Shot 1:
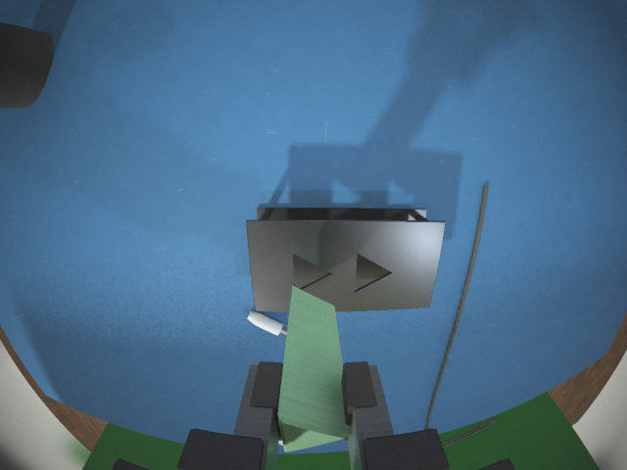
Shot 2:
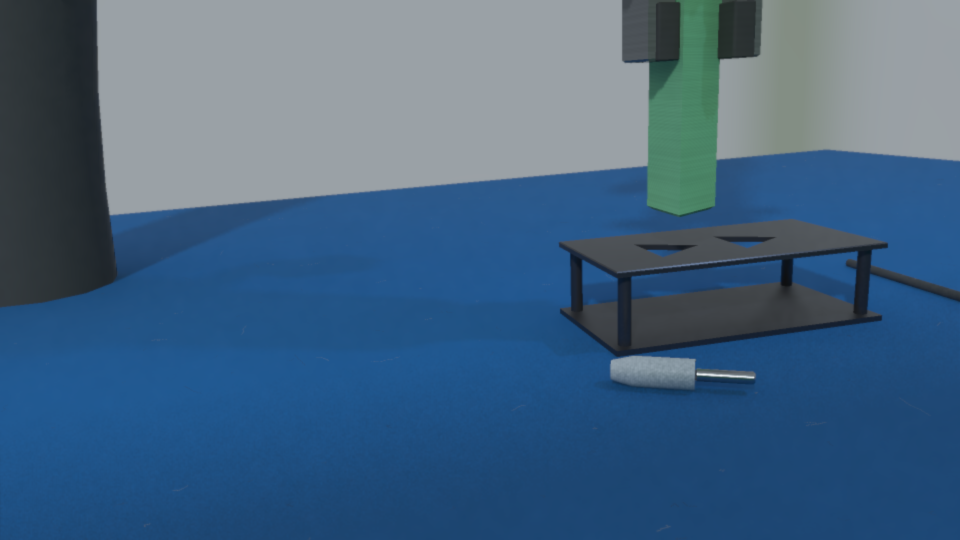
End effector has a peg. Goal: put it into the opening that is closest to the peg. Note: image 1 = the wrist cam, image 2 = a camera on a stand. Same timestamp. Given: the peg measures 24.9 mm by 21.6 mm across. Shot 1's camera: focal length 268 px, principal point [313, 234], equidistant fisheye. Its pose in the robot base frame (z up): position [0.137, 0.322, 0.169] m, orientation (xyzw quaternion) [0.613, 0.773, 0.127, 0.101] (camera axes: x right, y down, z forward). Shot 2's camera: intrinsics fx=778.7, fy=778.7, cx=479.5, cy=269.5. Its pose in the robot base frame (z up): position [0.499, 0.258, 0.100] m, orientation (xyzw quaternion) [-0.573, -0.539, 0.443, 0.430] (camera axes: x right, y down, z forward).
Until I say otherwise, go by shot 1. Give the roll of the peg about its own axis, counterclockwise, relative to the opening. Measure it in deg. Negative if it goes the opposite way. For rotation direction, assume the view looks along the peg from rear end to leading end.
0

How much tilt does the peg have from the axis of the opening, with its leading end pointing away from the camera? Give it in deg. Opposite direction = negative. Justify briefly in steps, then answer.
Leading end at [307, 304]
50 mm back along its center line: [305, 375]
If it were straight, that would be at [304, 376]
The difference has a component of 0.4 px closer to the camera
At about 1.67 px/mm, that's 0.4 / 1.67 = 0.2 mm
Its rear end leans asin(0.2 / 50) = 0° that way
Answer: 0

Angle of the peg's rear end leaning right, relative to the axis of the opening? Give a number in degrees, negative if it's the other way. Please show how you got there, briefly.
Leading end at [307, 304]
50 mm back along its center line: [305, 375]
If it were straight, that would be at [304, 376]
The difference has a component of 1.2 px right
At about 2.67 px/mm, that's 1.2 / 2.67 = 0.4 mm
Its rear end leans asin(0.4 / 50) = 0° that way
Answer: 0

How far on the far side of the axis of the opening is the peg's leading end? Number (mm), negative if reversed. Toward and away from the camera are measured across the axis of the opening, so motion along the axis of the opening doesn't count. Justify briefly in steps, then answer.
Shot 1: leading end at [307, 304], opening at [306, 273]
Shot 2: leading end at [680, 211], opening at [664, 248]
Let g be the gap along the axis, d the offset away from shot 1's camera, and s the offset to the right in shot 1
s ≈ 1.2 mm
In shot 1 it looks 16.5 mm out along the axis: 0.45 g + 0.89 d - 0.01 s = 16.5
In shot 2 it looks 13.7 mm out along the axis: 0.98 g - 0.19 d + 0.09 s = 13.7
Solving: g = 15.9 mm, d = 10.5 mm
Answer: 10.5
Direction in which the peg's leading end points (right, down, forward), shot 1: [-0.01, -0.32, 0.95]
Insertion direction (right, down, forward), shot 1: [0.00, -0.32, 0.95]
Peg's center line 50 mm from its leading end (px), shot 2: [683, 73]
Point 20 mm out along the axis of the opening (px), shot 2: [665, 197]
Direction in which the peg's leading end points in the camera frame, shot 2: [0.04, 0.97, 0.23]
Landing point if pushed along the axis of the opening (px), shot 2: [679, 253]
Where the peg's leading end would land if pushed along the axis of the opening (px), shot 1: [307, 289]

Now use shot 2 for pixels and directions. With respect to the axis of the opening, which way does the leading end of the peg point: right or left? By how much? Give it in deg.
0°
